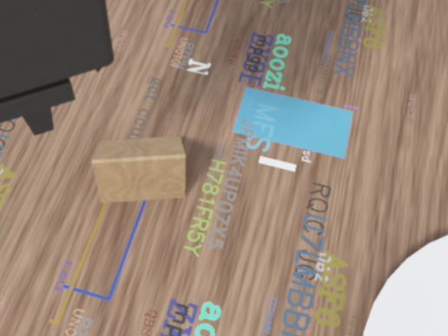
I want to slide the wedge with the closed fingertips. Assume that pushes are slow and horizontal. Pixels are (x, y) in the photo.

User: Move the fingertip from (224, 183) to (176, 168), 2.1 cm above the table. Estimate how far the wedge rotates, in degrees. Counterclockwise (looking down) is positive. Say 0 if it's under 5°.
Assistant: 0

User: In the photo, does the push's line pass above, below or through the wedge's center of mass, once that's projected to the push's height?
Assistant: Through it

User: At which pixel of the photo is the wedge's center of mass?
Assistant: (140, 165)

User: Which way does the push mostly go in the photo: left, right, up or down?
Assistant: left
